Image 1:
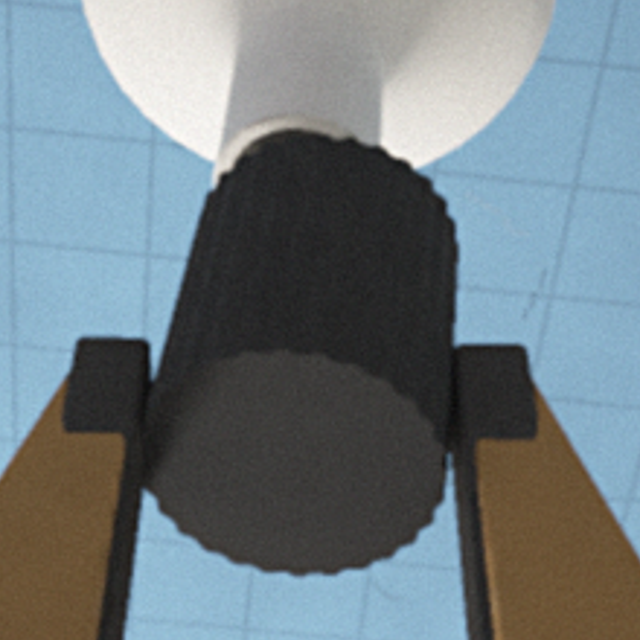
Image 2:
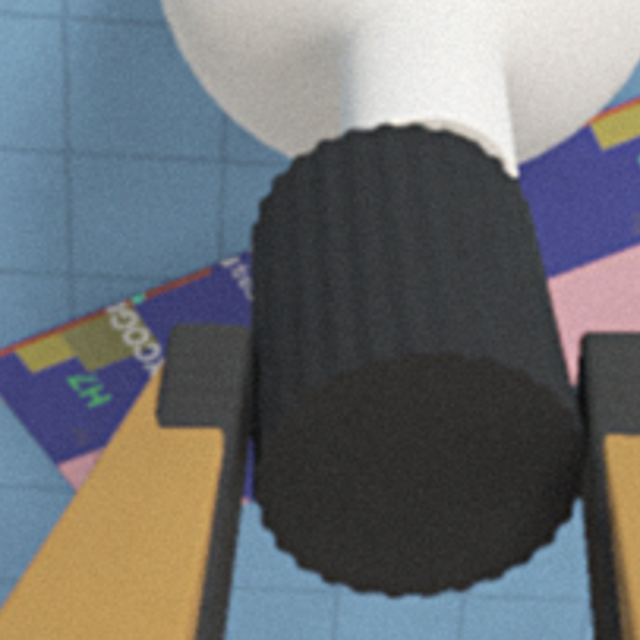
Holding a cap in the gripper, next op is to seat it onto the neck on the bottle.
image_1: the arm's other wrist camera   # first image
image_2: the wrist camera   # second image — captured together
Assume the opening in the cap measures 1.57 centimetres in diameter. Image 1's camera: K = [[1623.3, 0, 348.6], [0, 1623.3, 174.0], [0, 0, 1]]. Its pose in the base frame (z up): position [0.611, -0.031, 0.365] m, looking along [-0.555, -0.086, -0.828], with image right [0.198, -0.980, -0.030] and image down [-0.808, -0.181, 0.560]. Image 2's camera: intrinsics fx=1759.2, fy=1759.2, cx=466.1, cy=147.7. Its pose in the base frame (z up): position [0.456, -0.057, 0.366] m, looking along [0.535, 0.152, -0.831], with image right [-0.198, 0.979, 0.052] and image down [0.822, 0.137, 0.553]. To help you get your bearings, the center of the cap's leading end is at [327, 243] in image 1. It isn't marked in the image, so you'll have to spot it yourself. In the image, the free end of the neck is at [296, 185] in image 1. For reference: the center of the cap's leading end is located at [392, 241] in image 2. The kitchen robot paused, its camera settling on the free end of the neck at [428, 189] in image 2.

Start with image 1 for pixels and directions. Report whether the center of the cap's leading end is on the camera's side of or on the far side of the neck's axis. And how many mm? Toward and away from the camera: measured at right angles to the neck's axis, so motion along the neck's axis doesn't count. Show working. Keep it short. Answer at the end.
Image 1: leading end at [327, 243], neck at [296, 185]
Image 2: leading end at [392, 241], neck at [428, 189]
Let g be the gap along the axis, d the offset away from image 1's camera, and s the offset to the right in image 1
s ≈ 2.9 mm
In image 1 it looks 4.4 mm out along the axis: 0.57 g + 0.82 d - 0.02 s = 4.4
In image 2 it looks 3.7 mm out along the axis: 0.57 g - 0.81 d - 0.1 s = 3.7
Solving: g = 7.4 mm, d = 0.3 mm
Answer: 0.3 mm to the far side
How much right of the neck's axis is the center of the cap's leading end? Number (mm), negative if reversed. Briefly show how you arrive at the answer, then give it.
Leading end at [327, 243], neck at [296, 185]
Gap along the axis ≈ 7.3 mm
Pushed straight on, it lands at [331, 192]
Its miss has a component of 35.0 px right
Scale that way ≈ 11.87 px/mm
Offset = 35.0 / 11.87 = 2.9 mm
Answer: 2.9
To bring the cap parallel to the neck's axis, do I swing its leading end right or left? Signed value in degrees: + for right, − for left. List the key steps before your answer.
Leading end at [327, 243]
20 mm back along its center line: [300, 413]
If it were straight, that would be at [316, 413]
The difference has a component of 15.5 px left
At about 14.19 px/mm, that's 15.5 / 14.19 = 1.1 mm
Its tail end leans asin(1.1 / 20) = 3° that way, so its leading end points right
Answer: -3
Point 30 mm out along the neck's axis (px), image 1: [272, 432]
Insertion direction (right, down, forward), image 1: [0.03, -0.56, 0.83]
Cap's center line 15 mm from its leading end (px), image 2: [408, 371]
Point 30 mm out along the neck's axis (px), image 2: [444, 456]
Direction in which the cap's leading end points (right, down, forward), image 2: [-0.11, -0.55, 0.83]
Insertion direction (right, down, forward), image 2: [-0.05, -0.55, 0.83]
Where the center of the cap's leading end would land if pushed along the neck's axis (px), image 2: [391, 185]
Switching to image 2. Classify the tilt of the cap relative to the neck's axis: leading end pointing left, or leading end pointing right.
Left
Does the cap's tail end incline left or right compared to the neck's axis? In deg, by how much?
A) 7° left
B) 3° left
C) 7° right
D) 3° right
D
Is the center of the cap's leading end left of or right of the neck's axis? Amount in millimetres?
2.9 mm left
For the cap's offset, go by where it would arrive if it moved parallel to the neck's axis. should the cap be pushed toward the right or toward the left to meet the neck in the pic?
toward the right
